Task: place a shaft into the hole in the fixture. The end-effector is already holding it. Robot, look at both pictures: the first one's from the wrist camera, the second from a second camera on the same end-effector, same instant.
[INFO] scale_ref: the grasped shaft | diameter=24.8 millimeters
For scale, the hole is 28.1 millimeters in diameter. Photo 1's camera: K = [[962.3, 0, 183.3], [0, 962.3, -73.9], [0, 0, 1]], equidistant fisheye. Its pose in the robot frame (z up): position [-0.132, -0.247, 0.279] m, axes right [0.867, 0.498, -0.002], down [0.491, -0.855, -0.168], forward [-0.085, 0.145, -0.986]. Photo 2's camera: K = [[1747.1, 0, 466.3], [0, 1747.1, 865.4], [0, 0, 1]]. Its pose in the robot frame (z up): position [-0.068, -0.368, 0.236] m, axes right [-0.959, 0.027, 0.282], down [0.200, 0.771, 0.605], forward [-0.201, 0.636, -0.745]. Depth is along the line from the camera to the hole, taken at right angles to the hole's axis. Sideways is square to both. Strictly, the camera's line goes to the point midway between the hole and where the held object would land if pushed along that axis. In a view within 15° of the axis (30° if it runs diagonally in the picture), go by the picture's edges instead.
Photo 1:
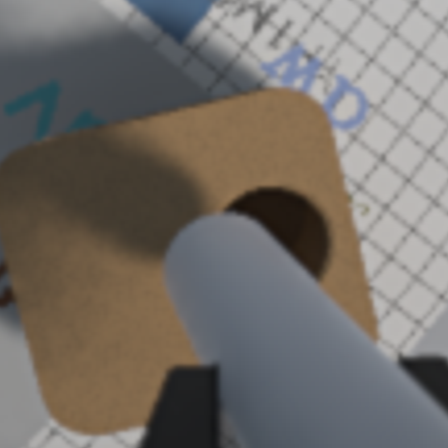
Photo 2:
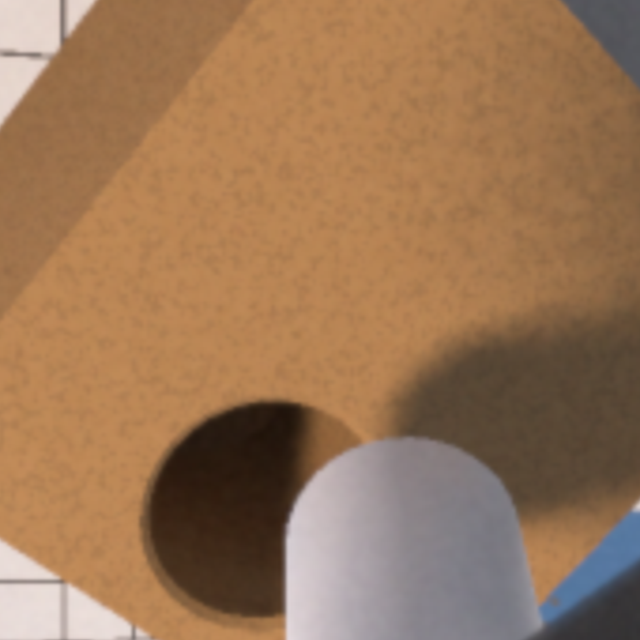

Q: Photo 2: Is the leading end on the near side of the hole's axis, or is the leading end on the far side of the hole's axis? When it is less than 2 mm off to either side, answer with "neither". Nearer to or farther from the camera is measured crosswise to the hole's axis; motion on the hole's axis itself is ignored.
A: Near side
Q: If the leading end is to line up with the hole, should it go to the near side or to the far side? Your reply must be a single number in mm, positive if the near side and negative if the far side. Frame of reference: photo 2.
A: -3.4
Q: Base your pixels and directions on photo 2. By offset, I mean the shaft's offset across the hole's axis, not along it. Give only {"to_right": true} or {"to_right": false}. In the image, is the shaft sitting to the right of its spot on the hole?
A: {"to_right": true}
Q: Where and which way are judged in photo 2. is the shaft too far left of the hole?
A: no
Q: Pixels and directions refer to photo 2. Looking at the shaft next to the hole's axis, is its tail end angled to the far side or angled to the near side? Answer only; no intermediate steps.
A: Near side
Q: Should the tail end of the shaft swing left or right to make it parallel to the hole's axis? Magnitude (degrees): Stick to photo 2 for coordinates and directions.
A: 11 deg right
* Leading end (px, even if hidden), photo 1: (219, 266)
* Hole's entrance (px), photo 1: (270, 244)
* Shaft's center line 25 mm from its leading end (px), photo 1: (246, 305)
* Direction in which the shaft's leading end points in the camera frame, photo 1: [-0.16, 0.05, 0.99]
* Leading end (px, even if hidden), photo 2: (403, 538)
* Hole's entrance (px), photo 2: (269, 518)
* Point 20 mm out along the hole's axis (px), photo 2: (306, 601)
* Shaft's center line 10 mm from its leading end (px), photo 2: (408, 584)
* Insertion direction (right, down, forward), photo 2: [-0.28, -0.60, 0.74]
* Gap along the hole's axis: 22.7 mm
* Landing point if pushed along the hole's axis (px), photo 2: (353, 447)
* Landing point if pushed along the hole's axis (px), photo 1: (216, 249)
